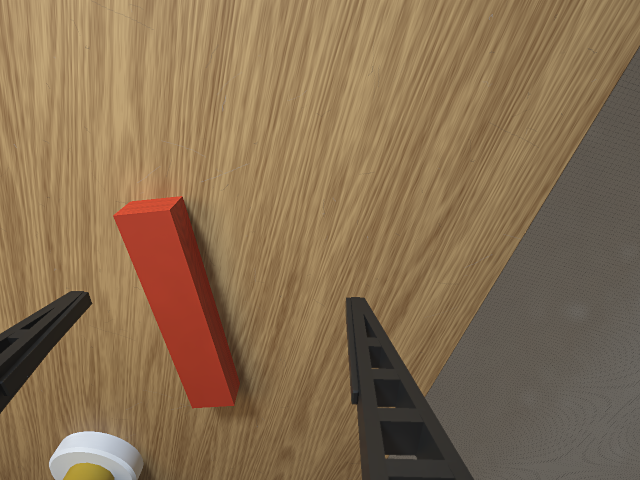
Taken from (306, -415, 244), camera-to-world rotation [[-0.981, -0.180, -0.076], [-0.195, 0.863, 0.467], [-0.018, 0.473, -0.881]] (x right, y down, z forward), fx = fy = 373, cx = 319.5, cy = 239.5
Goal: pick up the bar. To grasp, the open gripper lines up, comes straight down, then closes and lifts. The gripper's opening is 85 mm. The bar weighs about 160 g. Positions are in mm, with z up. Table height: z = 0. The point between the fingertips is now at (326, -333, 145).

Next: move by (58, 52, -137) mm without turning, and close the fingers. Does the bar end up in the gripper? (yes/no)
yes
